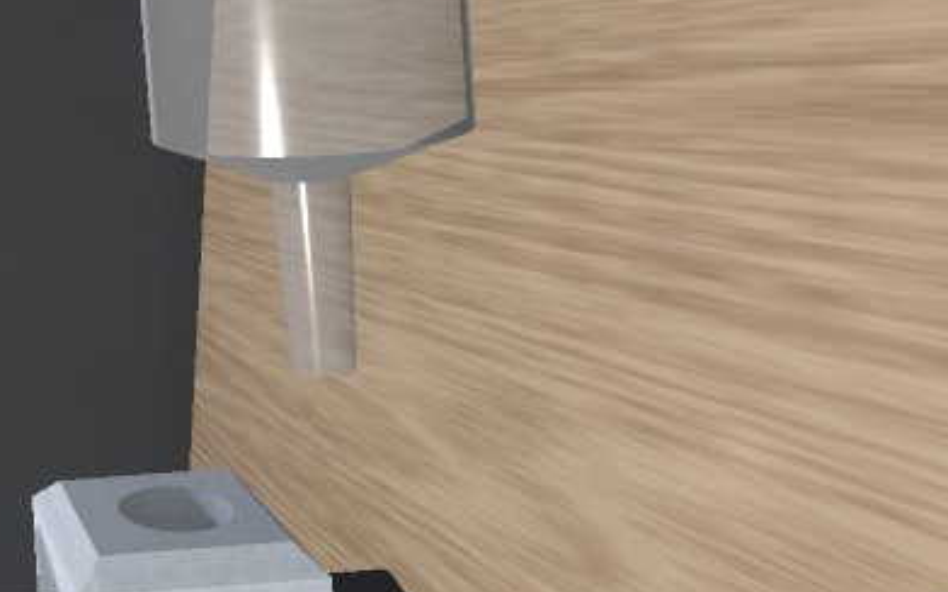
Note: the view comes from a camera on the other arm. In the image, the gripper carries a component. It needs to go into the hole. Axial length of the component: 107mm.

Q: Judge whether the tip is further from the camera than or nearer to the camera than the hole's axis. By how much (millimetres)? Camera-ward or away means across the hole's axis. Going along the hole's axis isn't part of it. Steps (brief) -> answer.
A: Tip at [324, 367], hole at [175, 508]
Gap along the axis ≈ 10.2 mm
Pushed straight in, it lands at [330, 518]
Its miss has a component of 1.2 px nearer to the camera
Scale that way ≈ 6.1 px/mm
Offset = 1.2 / 6.1 = 0.2 mm
=> Nearer, 0.2 mm

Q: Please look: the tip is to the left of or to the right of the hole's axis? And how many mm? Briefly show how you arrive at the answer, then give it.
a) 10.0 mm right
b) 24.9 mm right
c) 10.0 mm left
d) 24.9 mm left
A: Tip at [324, 367], hole at [175, 508]
Gap along the axis ≈ 10.2 mm
Pushed straight in, it lands at [330, 518]
Its miss has a component of 155.8 px to the right
Scale that way ≈ 15.51 px/mm
Offset = 155.8 / 15.51 = 10.0 mm
=> a
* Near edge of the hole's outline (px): [172, 531]
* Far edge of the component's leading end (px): [322, 357]
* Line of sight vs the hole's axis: 67°
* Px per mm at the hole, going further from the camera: 6.0
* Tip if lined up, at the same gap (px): [167, 362]
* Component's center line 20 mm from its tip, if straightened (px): [311, 65]
